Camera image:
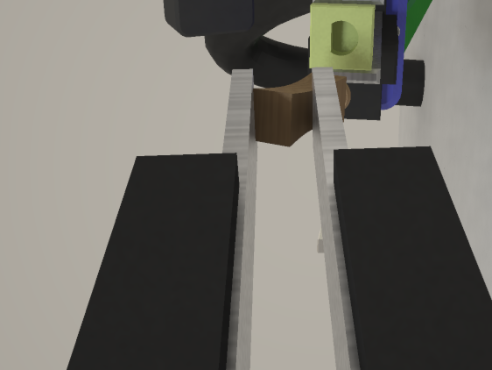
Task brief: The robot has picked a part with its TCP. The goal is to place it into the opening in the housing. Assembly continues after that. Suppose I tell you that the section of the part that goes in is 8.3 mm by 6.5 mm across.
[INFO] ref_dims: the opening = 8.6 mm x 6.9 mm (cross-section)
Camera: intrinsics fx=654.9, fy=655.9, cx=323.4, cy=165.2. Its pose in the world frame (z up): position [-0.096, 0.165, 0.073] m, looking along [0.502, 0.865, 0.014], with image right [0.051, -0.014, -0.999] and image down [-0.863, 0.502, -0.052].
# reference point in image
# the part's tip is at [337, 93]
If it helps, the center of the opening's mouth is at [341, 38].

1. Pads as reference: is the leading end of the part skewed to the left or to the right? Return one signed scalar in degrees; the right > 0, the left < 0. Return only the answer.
+29
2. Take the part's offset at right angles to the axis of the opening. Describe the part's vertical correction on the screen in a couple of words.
Move it up
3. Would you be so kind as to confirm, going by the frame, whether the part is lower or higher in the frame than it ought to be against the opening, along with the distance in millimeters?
Lower, 11.5 mm
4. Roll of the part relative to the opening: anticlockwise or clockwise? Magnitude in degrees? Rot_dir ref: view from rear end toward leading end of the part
Clockwise, 1°
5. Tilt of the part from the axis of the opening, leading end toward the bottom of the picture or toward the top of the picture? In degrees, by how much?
Down, 4°
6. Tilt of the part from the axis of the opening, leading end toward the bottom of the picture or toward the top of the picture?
Down
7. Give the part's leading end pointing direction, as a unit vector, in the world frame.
[0.67, 0.63, -0.40]
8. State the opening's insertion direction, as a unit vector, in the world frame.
[0.76, 0.65, -0.06]
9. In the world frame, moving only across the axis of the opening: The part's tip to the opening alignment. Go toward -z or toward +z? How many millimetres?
+z, 0.4 mm
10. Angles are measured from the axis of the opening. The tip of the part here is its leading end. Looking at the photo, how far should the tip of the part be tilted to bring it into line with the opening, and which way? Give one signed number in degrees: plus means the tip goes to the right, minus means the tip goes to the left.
-20°
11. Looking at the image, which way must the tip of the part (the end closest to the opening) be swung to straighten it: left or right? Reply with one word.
left
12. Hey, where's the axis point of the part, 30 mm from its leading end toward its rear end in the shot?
[276, 115]
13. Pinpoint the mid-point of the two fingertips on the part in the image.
[283, 106]
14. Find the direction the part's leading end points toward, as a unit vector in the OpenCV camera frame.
[0.42, -0.24, 0.87]
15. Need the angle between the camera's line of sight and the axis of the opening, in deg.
9°
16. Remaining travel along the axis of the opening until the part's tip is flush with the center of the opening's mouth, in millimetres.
Hard to tell from nearly end-on: roughly 3 to 21 mm. A side view would settle it.
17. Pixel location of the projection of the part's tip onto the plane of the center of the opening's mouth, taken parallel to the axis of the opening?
[340, 84]
